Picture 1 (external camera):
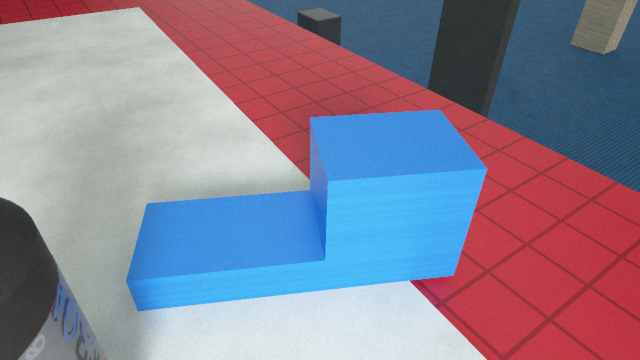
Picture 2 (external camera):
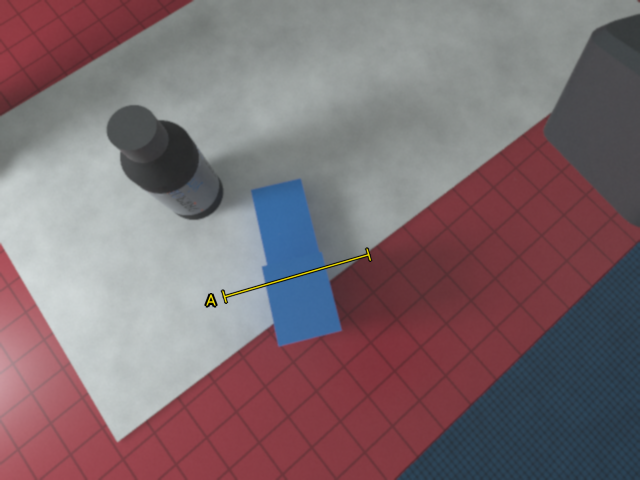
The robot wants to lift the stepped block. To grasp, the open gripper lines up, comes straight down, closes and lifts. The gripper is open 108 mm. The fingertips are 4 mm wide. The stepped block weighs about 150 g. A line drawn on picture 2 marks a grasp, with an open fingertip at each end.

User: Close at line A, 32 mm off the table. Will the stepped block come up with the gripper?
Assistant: Yes

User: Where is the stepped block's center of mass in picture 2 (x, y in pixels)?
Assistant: [297, 276]
